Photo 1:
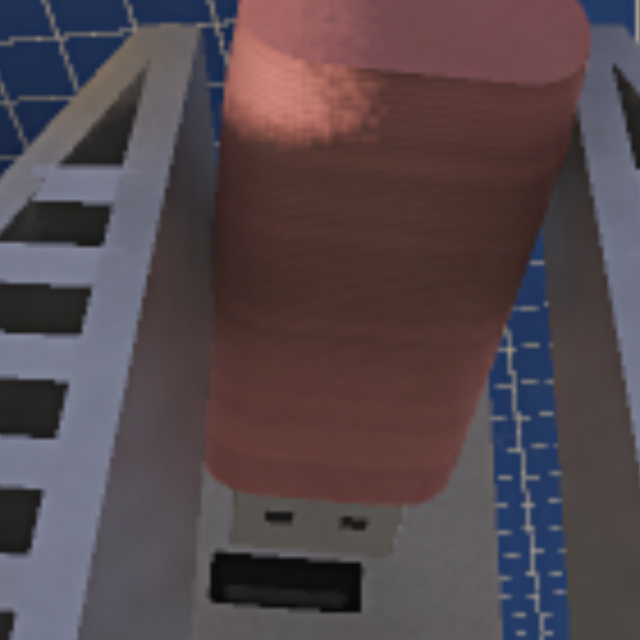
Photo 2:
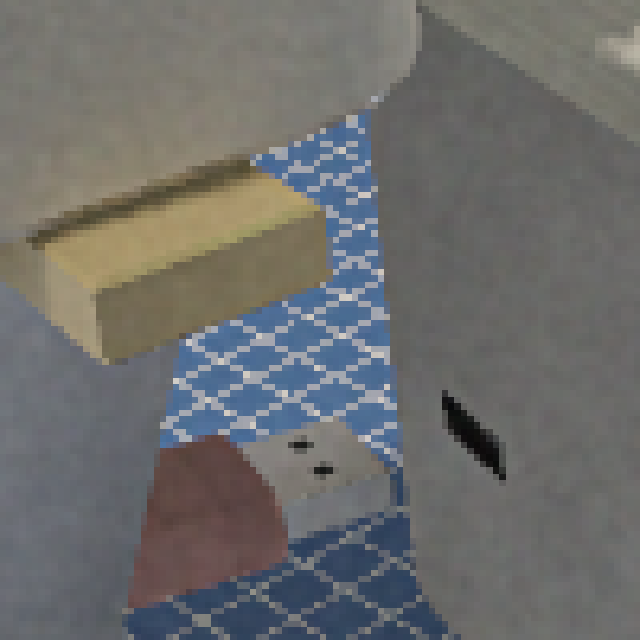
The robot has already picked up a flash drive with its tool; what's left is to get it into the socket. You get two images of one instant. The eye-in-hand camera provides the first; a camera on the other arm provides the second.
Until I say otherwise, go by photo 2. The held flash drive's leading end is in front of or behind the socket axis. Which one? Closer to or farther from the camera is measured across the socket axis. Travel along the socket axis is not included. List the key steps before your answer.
Photo 2: tip at x=366, y=461, socket at x=472, y=435
Photo 1: tip at x=310, y=527, socket at x=286, y=582
Let g be the gap along the axis, d the offset away from photo 2's camera, and s the offset downward in photo 2
s ≈ -1.0 mm
In photo 2 it looks 10.5 mm out along the axis: 0.93 g + 0.37 d = 10.5
In photo 1 it looks 1.2 mm across the axis (right is positive): 0.77 d - 0.63 s = 1.2
Solving: g = 11.0 mm, d = 0.7 mm
So: behind
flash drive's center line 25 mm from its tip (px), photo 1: x=348, y=348
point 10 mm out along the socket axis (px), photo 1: x=294, y=527
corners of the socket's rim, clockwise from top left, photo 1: x=212, y=550, x=362, y=562, x=361, y=614, x=207, y=602
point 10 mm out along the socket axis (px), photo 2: x=382, y=467
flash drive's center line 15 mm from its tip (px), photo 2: x=224, y=504
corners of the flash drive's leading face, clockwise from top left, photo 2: x=339, y=414, x=392, y=470, x=395, y=509, x=342, y=453
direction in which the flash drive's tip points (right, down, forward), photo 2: [0.85, -0.21, 0.47]
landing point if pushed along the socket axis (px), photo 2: x=466, y=426
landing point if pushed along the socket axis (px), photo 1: x=300, y=588
